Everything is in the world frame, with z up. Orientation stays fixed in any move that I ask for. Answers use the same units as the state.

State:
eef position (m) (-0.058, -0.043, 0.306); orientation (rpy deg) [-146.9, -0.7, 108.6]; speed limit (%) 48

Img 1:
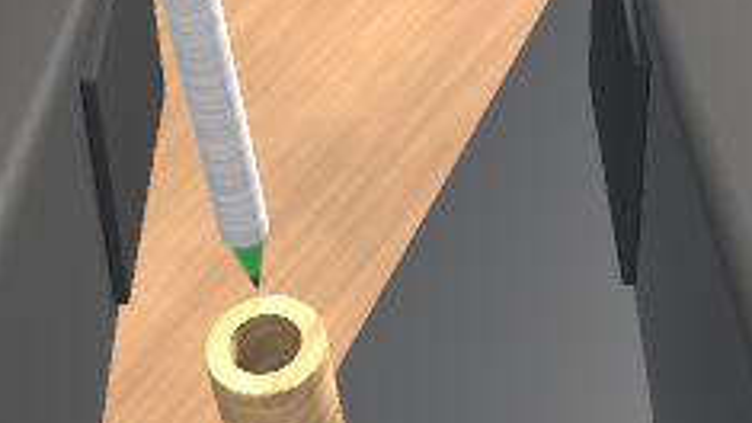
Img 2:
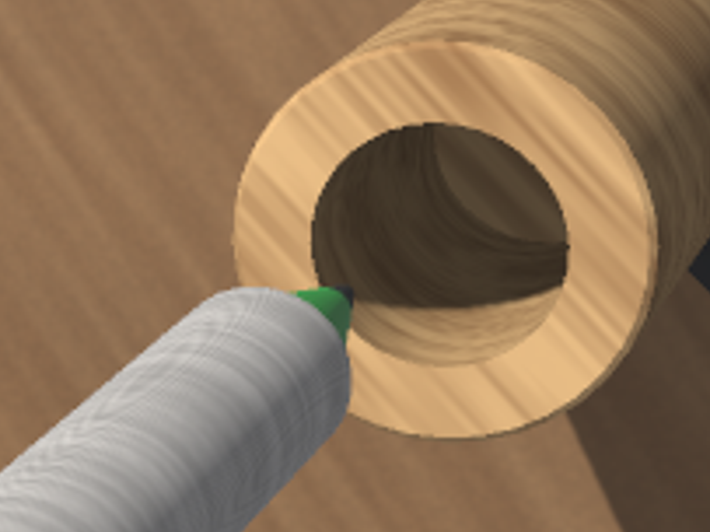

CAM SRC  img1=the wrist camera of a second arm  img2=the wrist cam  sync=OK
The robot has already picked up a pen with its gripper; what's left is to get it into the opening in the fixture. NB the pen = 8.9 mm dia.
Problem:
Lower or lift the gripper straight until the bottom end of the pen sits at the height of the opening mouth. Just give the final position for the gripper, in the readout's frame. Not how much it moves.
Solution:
(-0.058, -0.043, 0.290)
